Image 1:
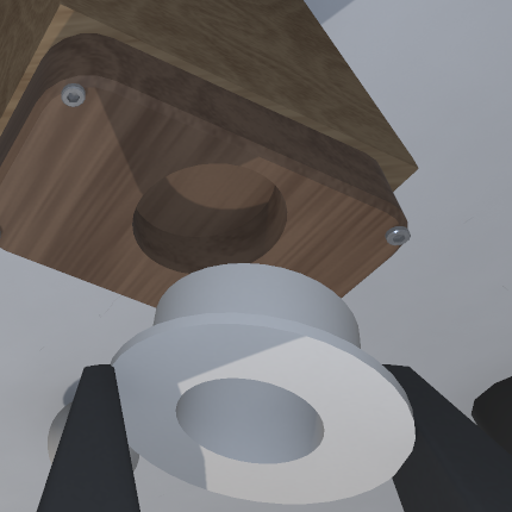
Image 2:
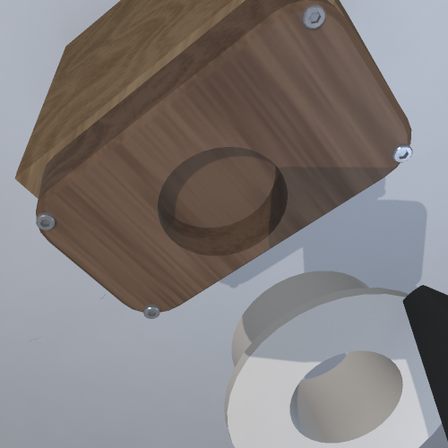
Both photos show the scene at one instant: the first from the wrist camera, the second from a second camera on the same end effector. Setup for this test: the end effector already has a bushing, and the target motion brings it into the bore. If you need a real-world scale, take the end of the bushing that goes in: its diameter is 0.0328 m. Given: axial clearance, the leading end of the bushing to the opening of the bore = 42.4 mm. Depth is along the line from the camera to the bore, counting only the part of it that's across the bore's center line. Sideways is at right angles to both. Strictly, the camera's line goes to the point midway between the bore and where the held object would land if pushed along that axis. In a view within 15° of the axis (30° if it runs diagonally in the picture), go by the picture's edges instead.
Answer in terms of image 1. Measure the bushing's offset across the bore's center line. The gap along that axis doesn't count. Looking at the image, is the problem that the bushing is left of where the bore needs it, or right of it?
It's right of it.
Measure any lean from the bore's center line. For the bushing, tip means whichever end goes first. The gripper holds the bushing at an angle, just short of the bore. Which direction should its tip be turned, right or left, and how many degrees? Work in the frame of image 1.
Left, 11 degrees
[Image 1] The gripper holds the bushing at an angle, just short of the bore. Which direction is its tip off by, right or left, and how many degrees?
Right, 11 degrees
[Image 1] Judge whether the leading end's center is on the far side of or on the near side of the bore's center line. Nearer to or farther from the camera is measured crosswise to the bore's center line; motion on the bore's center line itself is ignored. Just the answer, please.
near side
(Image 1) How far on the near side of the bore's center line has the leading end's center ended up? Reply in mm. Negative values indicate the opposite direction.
+12.4
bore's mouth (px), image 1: (208, 222)
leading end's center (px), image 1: (252, 333)
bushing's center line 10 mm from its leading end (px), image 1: (249, 380)
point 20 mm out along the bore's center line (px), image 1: (219, 287)
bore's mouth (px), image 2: (222, 204)
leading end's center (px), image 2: (308, 339)
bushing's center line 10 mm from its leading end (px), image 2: (328, 370)
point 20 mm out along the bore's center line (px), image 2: (236, 252)
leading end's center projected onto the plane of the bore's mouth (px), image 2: (264, 222)
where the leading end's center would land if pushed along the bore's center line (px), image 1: (219, 178)
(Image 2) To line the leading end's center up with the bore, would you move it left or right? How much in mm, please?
left, 8.9 mm
